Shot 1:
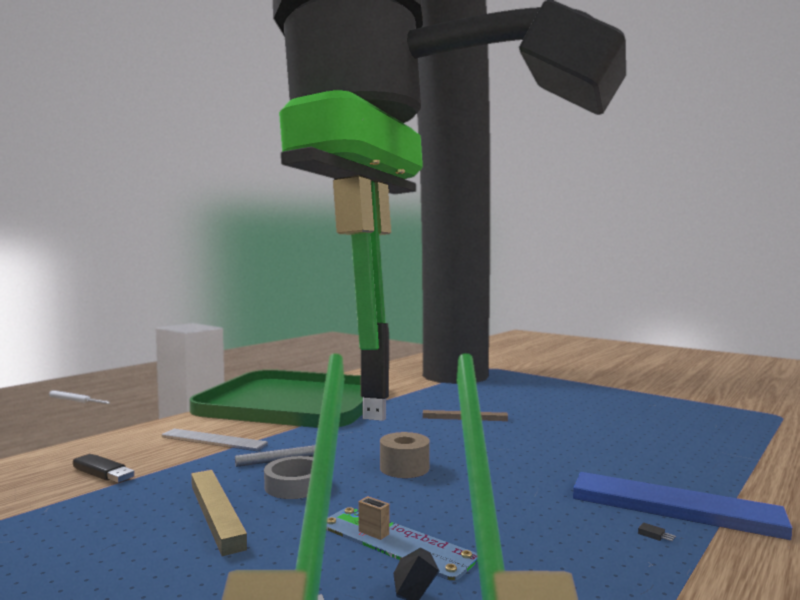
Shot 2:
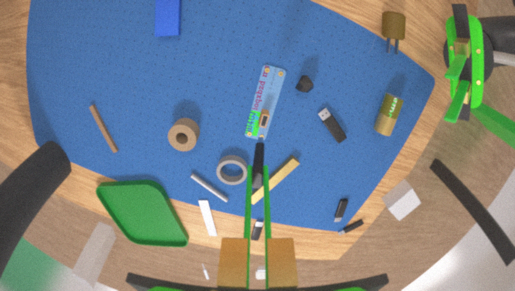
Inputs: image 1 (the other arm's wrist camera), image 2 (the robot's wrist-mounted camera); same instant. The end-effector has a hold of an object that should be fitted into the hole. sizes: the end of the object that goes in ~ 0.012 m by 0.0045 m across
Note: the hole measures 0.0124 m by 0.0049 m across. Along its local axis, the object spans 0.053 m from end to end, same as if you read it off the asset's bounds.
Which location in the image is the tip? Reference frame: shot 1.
[374, 419]
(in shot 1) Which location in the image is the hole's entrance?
[374, 502]
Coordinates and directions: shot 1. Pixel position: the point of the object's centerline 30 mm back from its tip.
[374, 364]
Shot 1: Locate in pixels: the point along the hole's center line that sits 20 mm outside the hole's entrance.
[374, 467]
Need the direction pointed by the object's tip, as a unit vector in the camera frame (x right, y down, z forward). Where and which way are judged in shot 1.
[-0.01, 1.00, 0.01]
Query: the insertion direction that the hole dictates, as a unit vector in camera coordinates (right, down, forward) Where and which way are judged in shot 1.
[0.00, 0.99, 0.10]
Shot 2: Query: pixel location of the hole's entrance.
[264, 121]
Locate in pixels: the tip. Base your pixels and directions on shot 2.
[260, 142]
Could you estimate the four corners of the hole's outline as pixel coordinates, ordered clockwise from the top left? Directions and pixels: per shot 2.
[263, 115], [267, 116], [264, 126], [260, 125]
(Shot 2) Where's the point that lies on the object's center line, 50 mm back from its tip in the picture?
[257, 178]
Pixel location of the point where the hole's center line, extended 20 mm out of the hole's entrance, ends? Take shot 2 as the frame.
[265, 128]
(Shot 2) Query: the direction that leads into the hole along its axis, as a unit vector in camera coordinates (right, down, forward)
[-0.02, -0.49, 0.87]
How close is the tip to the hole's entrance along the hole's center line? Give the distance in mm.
45 mm
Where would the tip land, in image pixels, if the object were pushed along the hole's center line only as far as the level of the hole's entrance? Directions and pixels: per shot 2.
[259, 122]
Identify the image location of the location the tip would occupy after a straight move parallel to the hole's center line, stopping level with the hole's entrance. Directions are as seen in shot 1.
[374, 498]
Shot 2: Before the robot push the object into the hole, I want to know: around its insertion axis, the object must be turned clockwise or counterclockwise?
Clockwise
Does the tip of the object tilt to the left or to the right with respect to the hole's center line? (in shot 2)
Right
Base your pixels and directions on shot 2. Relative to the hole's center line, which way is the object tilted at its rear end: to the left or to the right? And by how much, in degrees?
Left, 5°
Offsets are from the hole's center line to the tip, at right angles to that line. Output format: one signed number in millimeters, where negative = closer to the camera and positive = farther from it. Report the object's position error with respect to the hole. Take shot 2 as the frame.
2
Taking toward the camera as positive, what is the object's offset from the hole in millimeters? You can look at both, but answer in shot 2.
-2 mm
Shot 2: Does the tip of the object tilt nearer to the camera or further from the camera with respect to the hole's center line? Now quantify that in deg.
Nearer, 1°
